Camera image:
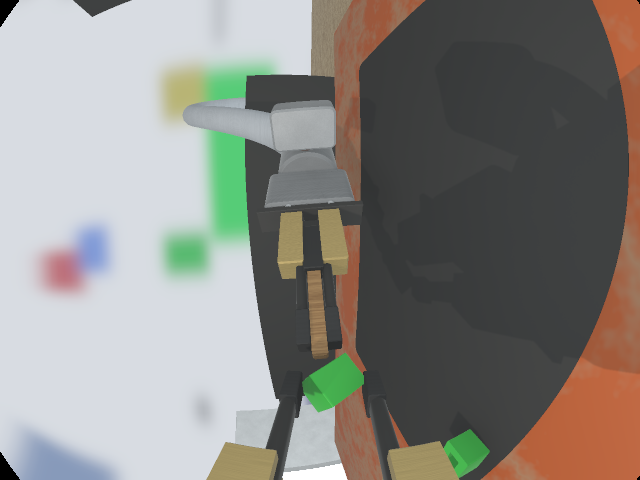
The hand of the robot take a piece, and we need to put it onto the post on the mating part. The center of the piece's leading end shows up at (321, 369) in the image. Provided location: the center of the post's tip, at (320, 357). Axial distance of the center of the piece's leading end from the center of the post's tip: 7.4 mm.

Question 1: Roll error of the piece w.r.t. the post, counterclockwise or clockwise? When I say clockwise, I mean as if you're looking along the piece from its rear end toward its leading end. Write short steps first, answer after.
Across its leading end, its midline runs from (302, 380) to (337, 359)
Matched to the post, that would run from (302, 381) to (339, 357)
So it's rolled about 20° clockwise
Answer: clockwise

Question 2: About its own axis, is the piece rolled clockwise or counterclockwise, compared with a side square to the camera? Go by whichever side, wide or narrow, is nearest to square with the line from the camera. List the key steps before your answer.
Across its leading end, its midline runs from (302, 380) to (337, 359)
Square to the camera, that would run from (302, 381) to (339, 357)
So it's rolled about 24° clockwise
Answer: clockwise

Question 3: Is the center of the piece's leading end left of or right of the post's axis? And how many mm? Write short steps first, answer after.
Leading end at (321, 369), post at (320, 357)
Gap along the axis ≈ 7.4 mm
Pushed straight on, it lands at (319, 356)
Its miss has a component of 0.6 px left
Scale that way ≈ 1.94 px/mm
Offset = 0.6 / 1.94 = 0.3 mm
Answer: 0.3 mm left

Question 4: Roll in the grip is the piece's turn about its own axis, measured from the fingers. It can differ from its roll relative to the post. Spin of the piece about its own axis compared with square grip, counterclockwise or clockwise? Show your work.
Across its leading end, its midline runs from (302, 380) to (337, 359)
Square in the fingers, that would run from (302, 381) to (339, 357)
So it's rolled about 25° clockwise
Answer: clockwise

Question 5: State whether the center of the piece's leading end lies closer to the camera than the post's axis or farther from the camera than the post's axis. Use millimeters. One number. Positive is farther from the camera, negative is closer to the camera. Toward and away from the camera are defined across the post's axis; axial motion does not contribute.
-1.7

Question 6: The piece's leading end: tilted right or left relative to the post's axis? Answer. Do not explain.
left

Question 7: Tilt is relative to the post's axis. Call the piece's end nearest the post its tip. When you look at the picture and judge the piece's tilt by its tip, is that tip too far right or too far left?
The tip is too far left.

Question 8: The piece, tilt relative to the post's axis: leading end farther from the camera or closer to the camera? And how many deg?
11° closer
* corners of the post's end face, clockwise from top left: (314, 355), (326, 355), (326, 358), (315, 359)
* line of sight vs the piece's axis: 87°
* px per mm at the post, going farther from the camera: 0.5
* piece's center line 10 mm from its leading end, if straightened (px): (322, 388)
